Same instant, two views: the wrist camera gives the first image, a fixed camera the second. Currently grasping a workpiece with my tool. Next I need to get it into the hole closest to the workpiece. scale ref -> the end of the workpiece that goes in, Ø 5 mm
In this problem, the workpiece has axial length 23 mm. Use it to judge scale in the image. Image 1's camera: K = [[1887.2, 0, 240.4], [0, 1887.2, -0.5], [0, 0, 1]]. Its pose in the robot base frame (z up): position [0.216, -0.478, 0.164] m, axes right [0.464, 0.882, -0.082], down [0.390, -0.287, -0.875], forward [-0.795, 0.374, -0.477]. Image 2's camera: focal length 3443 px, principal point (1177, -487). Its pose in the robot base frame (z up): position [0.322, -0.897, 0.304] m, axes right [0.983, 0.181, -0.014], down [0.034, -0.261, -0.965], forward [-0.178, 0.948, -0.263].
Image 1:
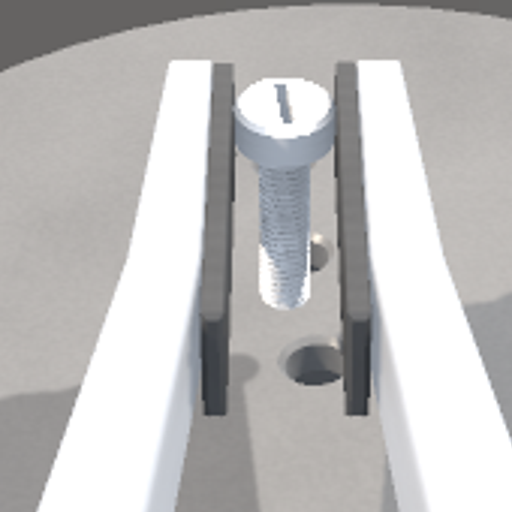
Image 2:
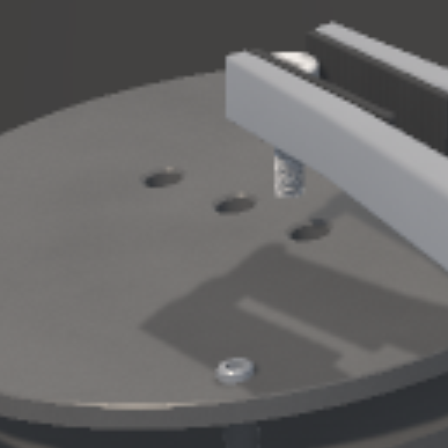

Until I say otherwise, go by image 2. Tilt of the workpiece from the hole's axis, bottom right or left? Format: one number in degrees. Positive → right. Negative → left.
-5

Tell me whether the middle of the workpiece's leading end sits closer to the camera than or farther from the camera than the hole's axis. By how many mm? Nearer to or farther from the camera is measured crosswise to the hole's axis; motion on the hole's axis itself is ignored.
Closer, 0.6 mm
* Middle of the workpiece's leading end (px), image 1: (285, 294)
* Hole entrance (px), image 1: (316, 359)
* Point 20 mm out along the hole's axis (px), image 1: (303, 196)
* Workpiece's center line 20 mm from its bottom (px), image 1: (284, 130)
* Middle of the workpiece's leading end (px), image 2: (288, 192)
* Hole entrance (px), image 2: (309, 230)
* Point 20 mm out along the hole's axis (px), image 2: (299, 119)
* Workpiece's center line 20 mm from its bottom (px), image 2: (289, 79)
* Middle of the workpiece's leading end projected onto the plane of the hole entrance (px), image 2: (292, 234)
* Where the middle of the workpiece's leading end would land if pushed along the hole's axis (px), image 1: (290, 354)

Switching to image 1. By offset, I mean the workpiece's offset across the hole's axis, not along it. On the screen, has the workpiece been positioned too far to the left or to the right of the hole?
It has been positioned too far to the left.

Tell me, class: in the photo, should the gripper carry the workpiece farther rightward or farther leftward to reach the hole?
It should carry it farther rightward.
